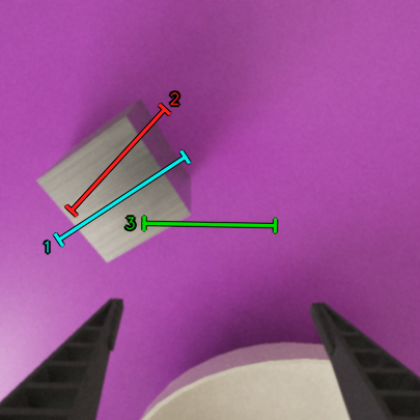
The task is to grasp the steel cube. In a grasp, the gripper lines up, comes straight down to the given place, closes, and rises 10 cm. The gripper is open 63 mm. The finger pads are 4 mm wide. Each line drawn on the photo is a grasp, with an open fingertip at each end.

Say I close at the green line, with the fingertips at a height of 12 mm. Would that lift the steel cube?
No.
